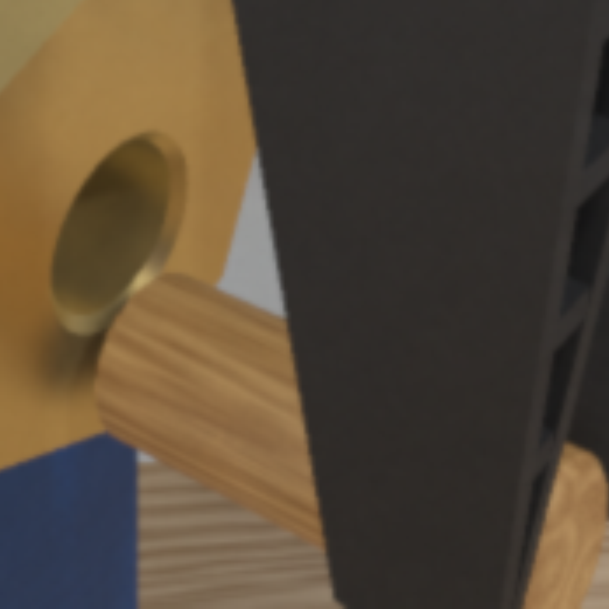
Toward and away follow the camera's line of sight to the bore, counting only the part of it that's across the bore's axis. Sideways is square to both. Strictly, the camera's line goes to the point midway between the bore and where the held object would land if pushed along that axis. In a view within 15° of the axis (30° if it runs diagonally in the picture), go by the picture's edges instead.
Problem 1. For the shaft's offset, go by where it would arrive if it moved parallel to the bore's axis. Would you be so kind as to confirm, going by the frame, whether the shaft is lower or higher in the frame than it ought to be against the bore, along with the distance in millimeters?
Lower, 9.5 mm

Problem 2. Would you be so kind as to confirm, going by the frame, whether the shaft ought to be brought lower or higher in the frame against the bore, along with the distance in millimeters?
Higher, 9.5 mm

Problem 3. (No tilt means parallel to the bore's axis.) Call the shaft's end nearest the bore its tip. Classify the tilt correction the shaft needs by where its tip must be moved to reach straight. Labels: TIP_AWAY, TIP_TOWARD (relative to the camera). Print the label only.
TIP_TOWARD

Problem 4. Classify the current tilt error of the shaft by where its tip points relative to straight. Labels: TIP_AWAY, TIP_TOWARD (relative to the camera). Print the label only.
TIP_AWAY

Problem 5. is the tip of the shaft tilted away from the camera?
yes

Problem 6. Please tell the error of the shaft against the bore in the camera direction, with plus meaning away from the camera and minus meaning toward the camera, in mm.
+9.8 mm

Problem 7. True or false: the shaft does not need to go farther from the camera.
True

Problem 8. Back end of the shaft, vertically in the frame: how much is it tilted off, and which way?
3°, up

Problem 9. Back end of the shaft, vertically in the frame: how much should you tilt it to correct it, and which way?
3°, down

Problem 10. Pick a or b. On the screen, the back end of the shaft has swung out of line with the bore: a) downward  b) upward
b
